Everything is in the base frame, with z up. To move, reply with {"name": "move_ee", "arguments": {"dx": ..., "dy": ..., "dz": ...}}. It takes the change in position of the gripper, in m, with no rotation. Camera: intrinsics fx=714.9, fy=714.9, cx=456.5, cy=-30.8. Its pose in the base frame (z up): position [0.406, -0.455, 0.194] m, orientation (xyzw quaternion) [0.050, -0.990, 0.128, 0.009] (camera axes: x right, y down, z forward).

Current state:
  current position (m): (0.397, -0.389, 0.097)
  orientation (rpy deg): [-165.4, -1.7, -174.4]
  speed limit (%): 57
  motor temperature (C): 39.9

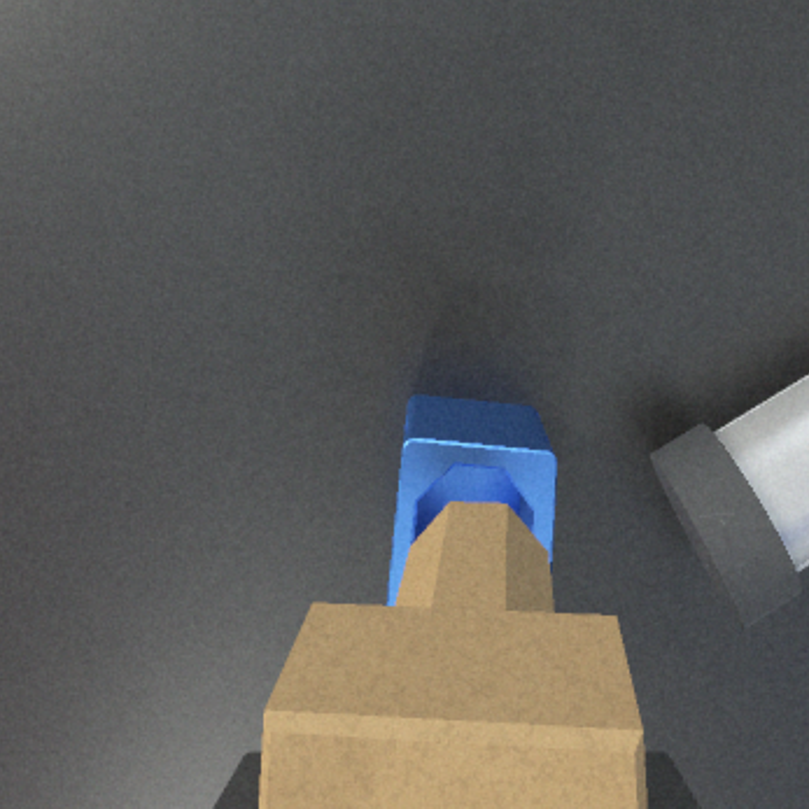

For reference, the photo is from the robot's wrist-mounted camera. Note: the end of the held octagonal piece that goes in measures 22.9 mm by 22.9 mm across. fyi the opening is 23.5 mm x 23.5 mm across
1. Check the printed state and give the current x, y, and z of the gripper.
(0.397, -0.389, 0.097)

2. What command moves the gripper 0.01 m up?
{"name": "move_ee", "arguments": {"dx": 0.000, "dy": 0.000, "dz": 0.010}}

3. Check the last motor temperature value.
39.9 C

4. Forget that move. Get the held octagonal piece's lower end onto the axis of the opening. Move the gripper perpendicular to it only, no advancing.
{"name": "move_ee", "arguments": {"dx": -0.001, "dy": 0.005, "dz": 0.000}}
